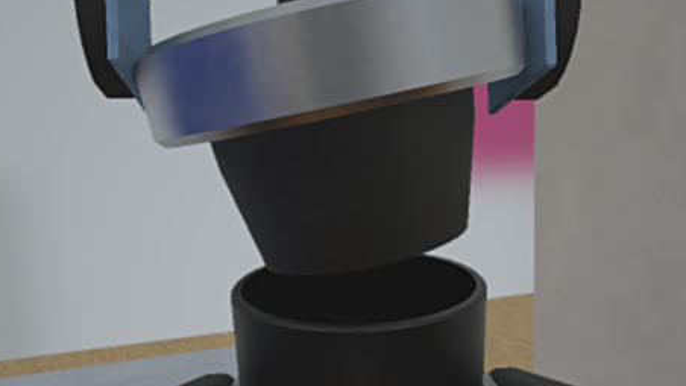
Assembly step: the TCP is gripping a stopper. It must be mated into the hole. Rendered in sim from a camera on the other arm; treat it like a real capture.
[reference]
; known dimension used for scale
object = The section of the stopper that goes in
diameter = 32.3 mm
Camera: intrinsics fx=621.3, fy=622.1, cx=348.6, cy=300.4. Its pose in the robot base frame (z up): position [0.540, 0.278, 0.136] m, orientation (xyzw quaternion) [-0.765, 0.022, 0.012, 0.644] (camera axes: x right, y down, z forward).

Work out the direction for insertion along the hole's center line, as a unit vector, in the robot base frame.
[-0.01, 0.17, -0.99]

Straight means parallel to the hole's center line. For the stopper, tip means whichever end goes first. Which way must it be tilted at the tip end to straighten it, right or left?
left

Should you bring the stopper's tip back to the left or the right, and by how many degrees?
The left, 10°

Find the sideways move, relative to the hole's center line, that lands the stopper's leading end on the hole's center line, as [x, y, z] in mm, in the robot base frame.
[-1.0, 4.2, 0.7]

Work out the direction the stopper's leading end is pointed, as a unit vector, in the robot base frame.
[0.16, 0.15, -0.98]

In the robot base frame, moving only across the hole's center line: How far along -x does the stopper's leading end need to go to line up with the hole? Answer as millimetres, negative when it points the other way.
1.0

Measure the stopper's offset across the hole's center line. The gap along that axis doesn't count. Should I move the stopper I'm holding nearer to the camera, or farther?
I should move it farther.

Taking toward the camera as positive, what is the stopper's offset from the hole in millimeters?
4.2 mm
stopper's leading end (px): (365,240)
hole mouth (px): (358,281)
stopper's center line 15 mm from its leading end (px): (342,125)
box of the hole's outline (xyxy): [241, 251, 476, 324]
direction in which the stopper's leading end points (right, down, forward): [0.20, 0.93, 0.31]
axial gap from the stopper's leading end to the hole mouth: 7.0 mm
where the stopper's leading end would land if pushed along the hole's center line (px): (366,290)
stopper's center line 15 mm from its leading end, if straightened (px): (362,123)
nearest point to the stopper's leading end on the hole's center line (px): (356,233)
